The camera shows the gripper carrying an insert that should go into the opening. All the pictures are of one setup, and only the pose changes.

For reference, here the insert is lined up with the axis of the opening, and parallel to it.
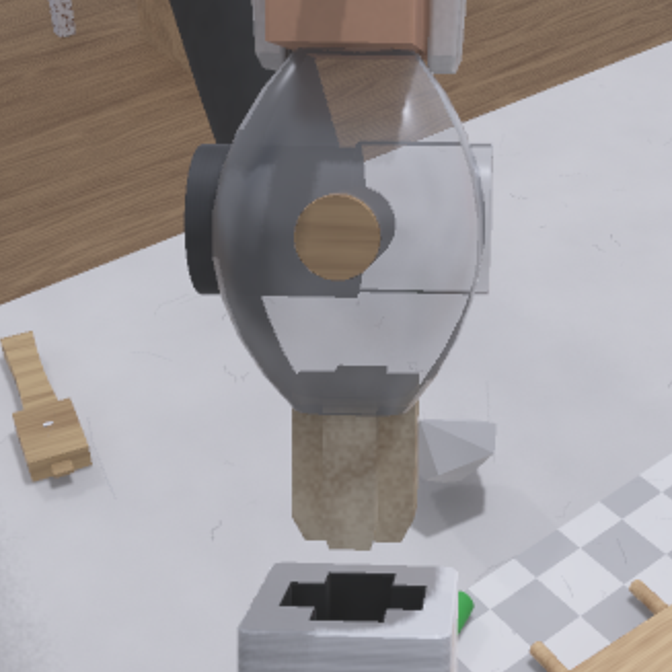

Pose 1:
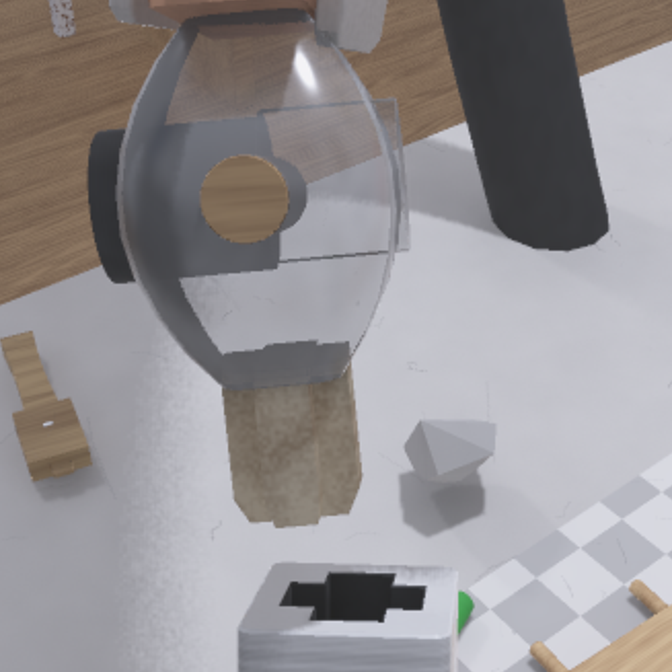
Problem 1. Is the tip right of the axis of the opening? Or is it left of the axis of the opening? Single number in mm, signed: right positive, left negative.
-7
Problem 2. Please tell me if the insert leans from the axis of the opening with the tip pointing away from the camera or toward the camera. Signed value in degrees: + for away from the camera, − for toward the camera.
-2
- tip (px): [302, 513]
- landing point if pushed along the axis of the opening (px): [301, 604]

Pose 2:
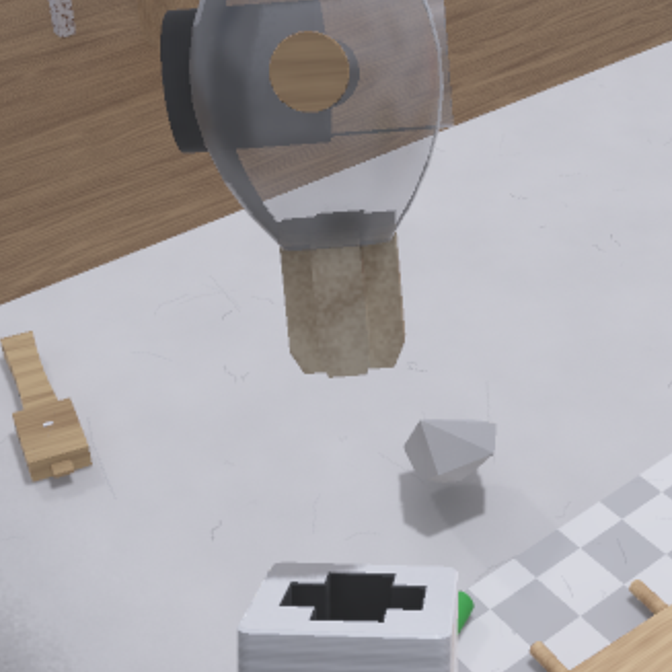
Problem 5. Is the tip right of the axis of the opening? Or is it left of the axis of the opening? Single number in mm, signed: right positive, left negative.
-1
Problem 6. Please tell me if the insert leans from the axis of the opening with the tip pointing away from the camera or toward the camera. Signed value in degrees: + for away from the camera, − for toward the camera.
2
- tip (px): [350, 366]
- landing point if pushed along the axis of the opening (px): [349, 558]

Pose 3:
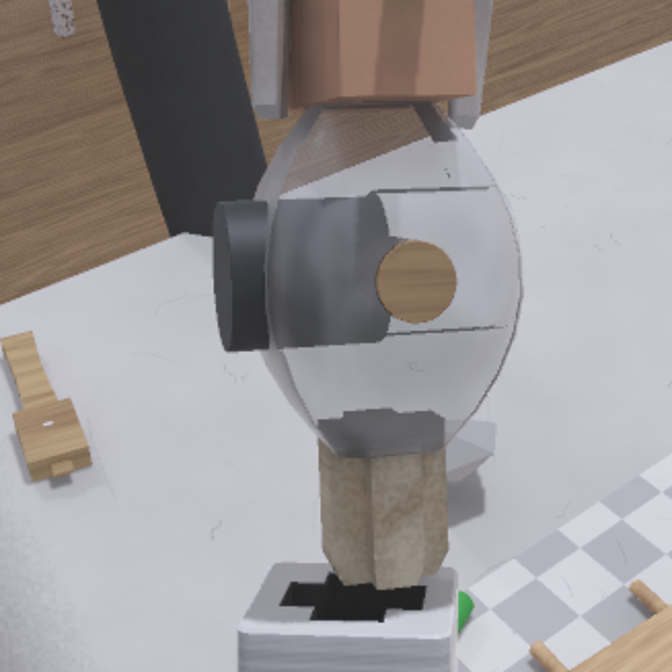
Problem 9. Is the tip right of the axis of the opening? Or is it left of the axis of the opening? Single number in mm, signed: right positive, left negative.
4
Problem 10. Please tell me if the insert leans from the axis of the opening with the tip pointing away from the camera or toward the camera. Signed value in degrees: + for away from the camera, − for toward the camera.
-2
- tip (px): [386, 574]
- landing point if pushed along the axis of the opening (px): [385, 587]

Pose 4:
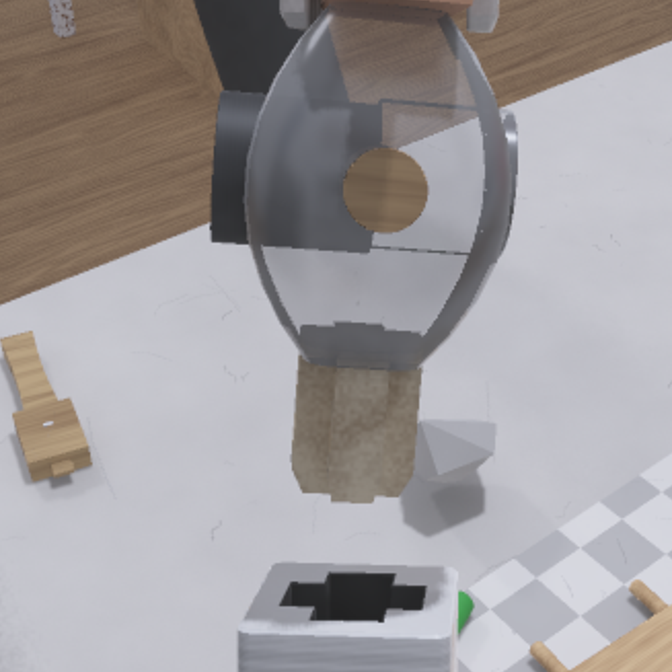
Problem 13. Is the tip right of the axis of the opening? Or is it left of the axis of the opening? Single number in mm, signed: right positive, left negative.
-1
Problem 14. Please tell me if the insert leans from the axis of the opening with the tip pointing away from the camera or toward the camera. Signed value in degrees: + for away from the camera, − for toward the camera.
0
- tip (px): [349, 489]
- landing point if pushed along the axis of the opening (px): [348, 589]

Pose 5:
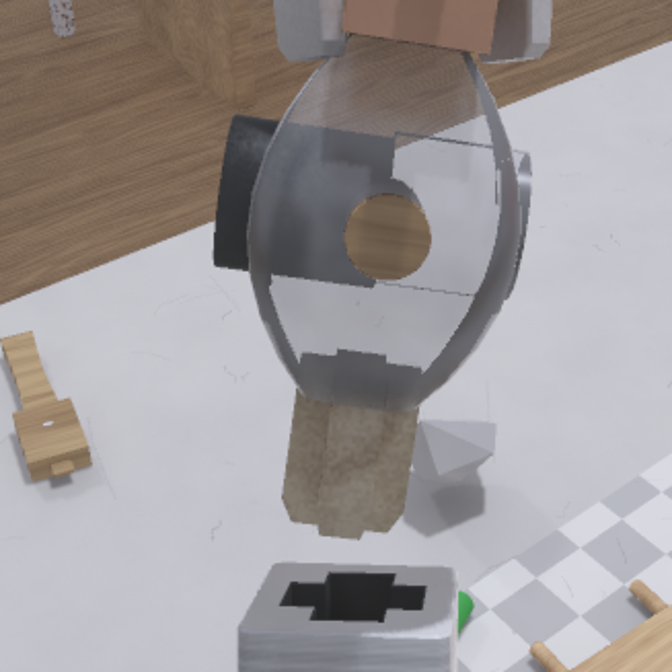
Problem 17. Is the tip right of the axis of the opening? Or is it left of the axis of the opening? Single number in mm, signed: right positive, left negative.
-2
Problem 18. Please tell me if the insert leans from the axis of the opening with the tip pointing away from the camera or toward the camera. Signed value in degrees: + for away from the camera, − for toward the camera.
3
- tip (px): [339, 520]
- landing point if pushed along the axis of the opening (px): [339, 594]

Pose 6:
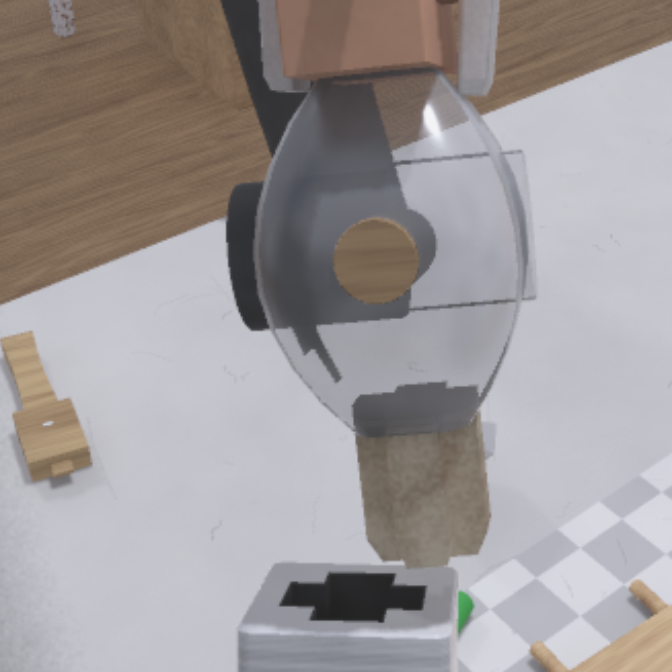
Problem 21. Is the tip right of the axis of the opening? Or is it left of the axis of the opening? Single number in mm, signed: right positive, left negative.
10
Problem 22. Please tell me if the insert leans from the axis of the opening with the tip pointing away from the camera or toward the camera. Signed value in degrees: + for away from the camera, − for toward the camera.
-1
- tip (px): [432, 551]
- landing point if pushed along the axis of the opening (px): [431, 595]

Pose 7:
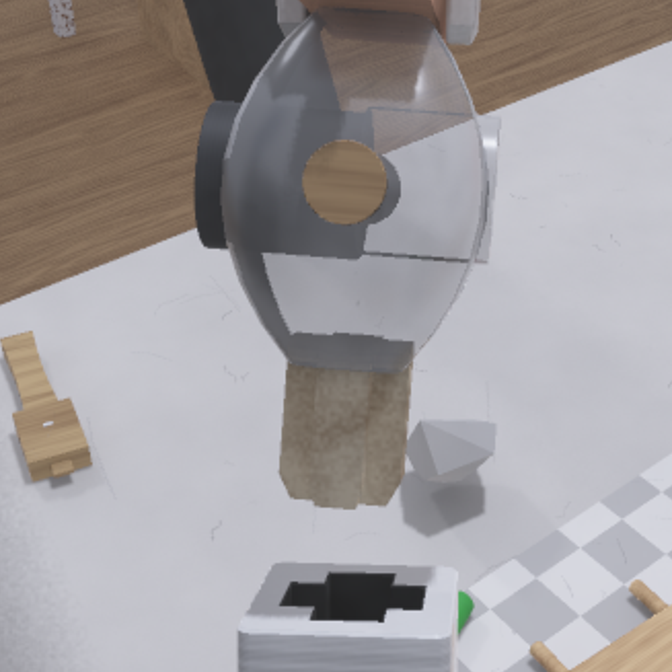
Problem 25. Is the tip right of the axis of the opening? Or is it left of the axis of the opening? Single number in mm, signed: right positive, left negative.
-2
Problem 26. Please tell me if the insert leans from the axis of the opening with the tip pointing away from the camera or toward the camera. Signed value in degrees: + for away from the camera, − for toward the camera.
-4
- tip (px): [340, 498]
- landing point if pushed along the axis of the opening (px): [340, 592]
